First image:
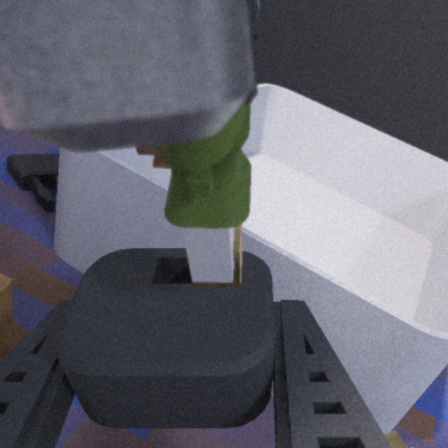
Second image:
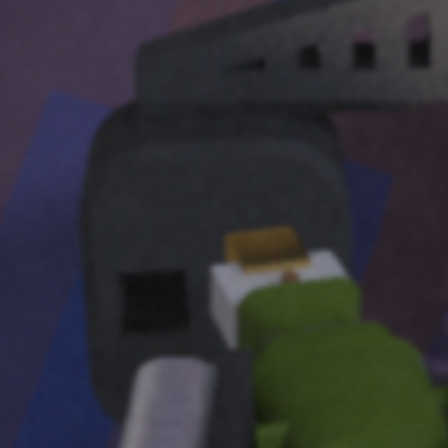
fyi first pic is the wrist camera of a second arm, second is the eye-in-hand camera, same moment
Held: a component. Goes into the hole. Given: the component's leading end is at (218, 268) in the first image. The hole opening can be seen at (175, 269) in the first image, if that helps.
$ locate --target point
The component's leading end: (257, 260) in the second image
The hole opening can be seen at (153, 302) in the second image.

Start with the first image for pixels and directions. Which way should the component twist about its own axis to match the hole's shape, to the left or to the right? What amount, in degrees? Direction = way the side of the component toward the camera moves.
1 deg right
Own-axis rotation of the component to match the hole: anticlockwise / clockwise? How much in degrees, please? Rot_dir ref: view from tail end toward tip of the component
1 deg anticlockwise
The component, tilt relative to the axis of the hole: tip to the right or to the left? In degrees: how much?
2 deg right
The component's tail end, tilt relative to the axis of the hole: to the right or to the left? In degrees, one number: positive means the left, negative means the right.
2
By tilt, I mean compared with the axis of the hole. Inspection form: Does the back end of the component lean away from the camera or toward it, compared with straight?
The back end leans 13° toward the camera.
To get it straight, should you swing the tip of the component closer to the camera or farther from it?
closer
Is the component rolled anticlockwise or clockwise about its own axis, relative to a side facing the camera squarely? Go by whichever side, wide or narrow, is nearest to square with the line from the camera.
Clockwise
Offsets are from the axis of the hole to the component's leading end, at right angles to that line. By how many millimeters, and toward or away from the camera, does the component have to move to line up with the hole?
12 mm away from the camera.
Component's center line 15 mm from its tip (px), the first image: (210, 189)
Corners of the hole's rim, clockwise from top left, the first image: (158, 257), (196, 257), (192, 283), (152, 283)
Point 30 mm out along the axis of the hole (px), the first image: (147, 93)
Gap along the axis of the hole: 10 mm
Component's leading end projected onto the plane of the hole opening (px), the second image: (256, 218)
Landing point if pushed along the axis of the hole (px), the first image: (222, 317)
